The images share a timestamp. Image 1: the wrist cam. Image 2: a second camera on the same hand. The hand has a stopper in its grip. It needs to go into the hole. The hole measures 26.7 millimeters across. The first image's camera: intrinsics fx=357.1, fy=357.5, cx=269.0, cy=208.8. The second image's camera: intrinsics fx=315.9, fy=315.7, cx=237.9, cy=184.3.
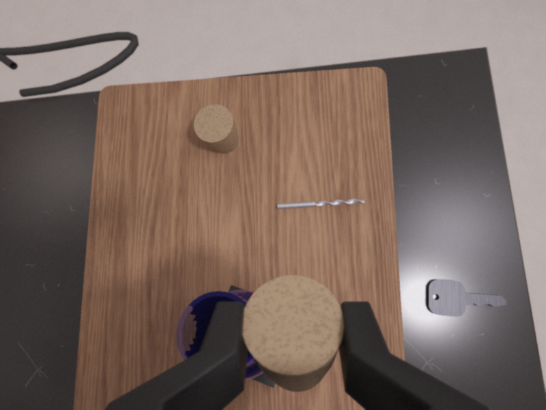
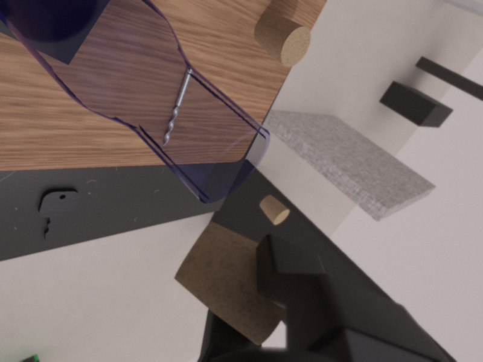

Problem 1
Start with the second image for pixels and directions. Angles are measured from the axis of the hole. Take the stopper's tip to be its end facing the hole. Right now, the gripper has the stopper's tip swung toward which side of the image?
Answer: Left
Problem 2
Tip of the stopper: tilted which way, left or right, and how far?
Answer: 14° to the left
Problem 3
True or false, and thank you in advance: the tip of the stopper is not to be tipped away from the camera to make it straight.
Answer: False
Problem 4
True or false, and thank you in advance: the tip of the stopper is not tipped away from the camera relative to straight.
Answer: True
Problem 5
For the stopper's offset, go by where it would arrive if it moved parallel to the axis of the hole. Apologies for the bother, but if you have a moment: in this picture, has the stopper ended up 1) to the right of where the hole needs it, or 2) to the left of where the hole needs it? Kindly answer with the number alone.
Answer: 2
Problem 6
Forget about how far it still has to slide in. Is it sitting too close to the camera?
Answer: No
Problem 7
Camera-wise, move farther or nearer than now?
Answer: Nearer
